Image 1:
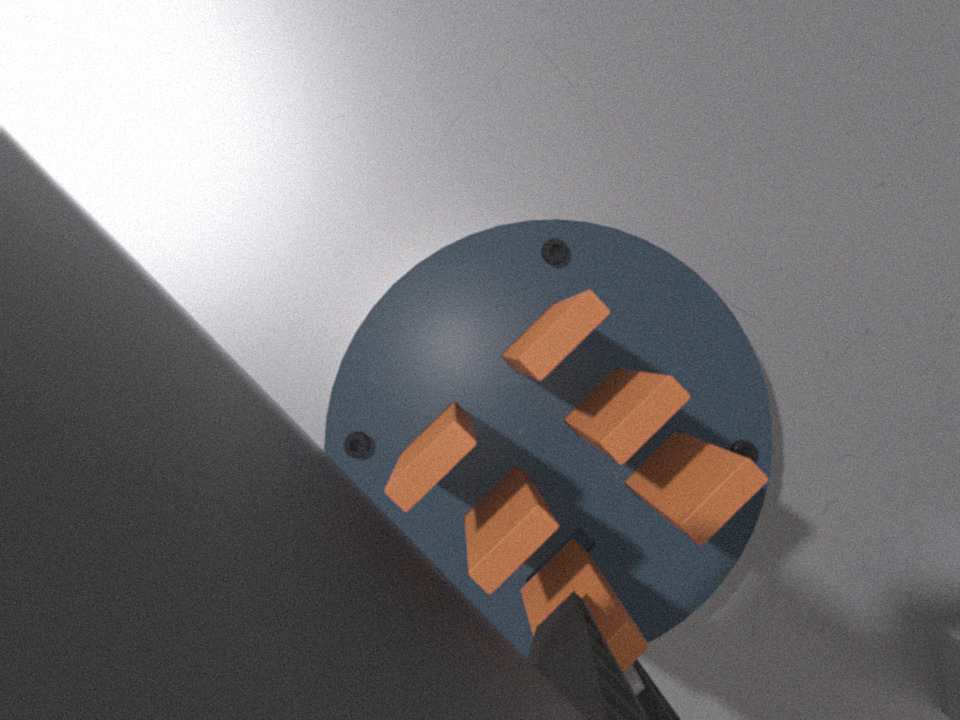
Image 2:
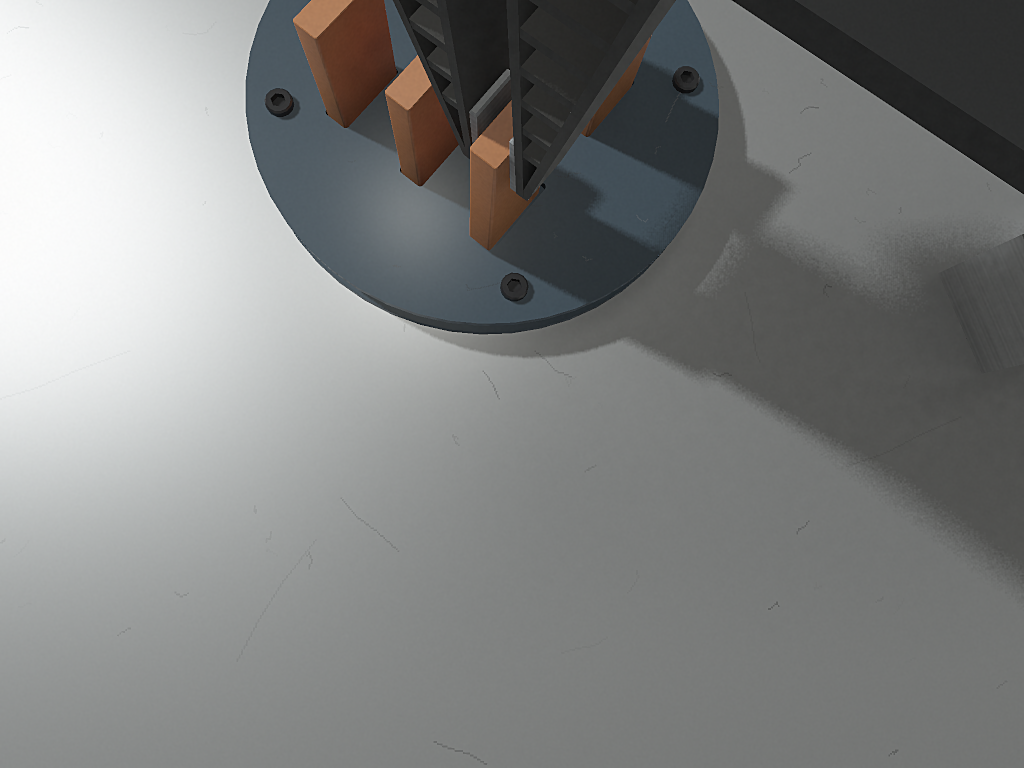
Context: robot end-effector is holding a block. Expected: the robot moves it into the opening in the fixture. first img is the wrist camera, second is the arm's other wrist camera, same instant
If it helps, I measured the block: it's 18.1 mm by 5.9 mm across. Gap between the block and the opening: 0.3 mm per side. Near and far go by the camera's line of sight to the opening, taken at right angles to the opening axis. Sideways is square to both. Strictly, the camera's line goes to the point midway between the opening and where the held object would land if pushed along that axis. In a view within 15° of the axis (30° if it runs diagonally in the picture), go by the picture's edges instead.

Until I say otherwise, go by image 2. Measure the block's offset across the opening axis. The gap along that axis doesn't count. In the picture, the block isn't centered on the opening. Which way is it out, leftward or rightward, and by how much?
Leftward, 1.2 mm
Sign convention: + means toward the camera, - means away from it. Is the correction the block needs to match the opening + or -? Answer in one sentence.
The correction is -.
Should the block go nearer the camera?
No
